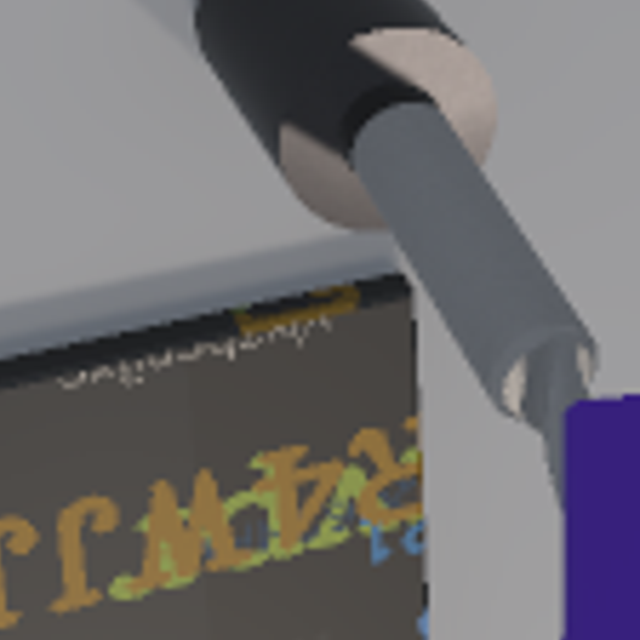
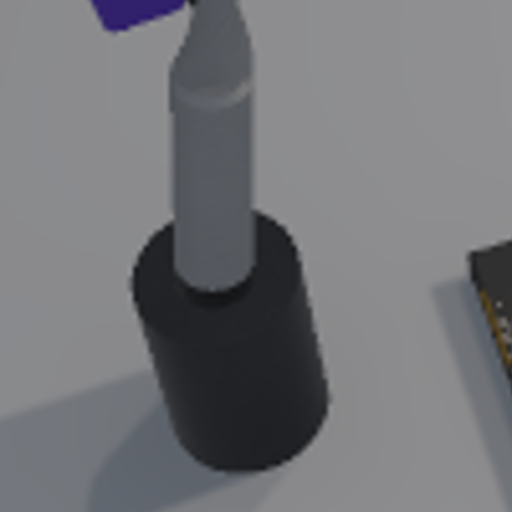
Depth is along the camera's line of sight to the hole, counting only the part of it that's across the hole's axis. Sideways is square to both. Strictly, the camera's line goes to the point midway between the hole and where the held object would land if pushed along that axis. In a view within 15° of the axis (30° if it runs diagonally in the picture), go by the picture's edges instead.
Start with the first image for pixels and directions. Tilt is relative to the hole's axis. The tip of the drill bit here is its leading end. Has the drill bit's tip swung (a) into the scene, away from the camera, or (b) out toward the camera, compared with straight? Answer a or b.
b
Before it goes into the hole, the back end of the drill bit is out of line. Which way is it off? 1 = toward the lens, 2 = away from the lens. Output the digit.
2
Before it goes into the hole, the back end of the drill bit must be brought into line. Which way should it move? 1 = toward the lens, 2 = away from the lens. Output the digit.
1
